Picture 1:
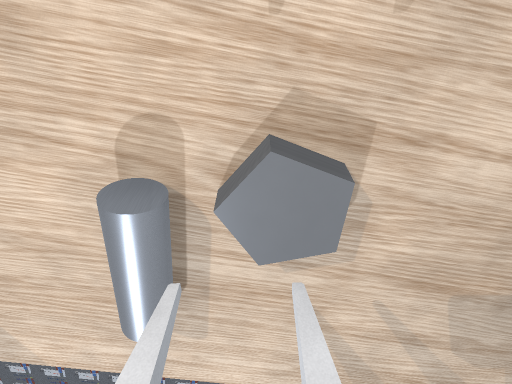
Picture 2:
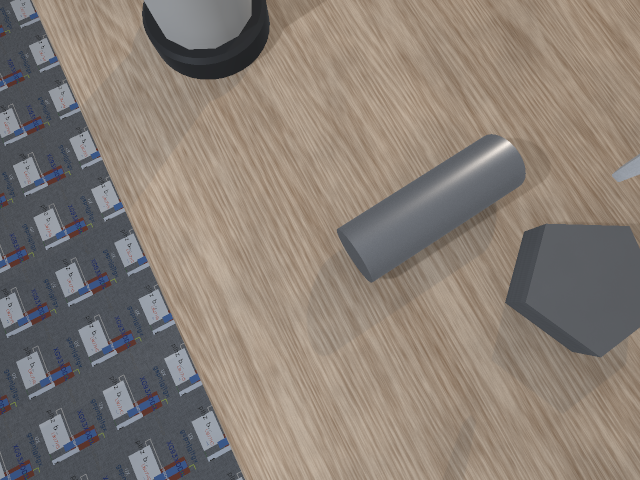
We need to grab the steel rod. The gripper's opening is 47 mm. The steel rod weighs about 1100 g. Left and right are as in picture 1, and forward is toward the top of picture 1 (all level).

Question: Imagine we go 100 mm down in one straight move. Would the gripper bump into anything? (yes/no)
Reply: yes
